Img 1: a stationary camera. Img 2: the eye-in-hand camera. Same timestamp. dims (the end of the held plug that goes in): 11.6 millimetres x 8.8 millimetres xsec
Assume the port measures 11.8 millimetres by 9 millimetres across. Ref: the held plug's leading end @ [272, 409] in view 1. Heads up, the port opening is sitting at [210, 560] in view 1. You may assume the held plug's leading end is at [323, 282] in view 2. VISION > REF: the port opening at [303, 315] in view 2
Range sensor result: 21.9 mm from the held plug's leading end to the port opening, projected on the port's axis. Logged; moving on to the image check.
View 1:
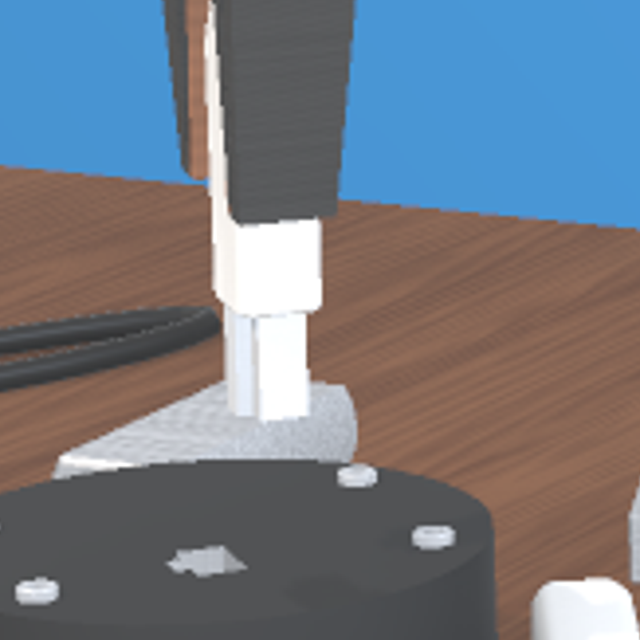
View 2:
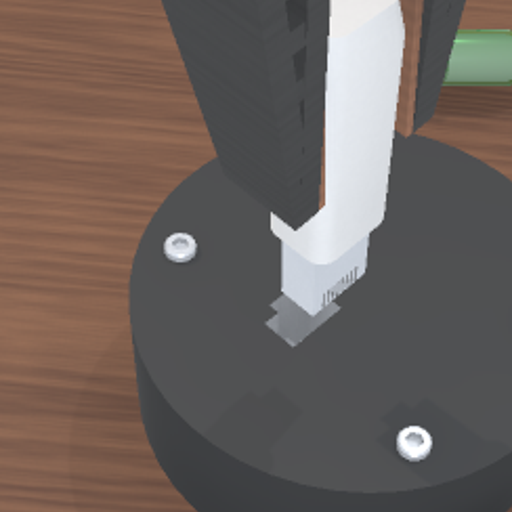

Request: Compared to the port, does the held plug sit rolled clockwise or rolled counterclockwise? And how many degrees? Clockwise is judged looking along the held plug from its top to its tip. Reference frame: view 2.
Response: 0°

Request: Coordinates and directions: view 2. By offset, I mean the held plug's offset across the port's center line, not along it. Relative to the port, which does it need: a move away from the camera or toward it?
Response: away

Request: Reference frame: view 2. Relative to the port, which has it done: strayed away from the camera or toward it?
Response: toward

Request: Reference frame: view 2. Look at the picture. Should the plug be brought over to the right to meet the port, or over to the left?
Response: left

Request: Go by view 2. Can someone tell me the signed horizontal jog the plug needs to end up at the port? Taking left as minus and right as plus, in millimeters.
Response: -2.8 mm

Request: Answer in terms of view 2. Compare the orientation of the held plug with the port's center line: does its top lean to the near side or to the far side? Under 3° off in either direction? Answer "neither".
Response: neither

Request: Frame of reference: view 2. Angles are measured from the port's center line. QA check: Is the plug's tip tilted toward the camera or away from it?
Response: The tip is tilted 2° away from the camera.

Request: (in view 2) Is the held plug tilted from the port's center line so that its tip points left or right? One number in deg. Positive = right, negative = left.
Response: 1
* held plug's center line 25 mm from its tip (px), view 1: [265, 231]
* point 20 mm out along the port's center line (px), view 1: [203, 420]
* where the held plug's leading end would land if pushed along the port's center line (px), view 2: [315, 362]
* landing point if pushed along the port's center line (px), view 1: [280, 563]
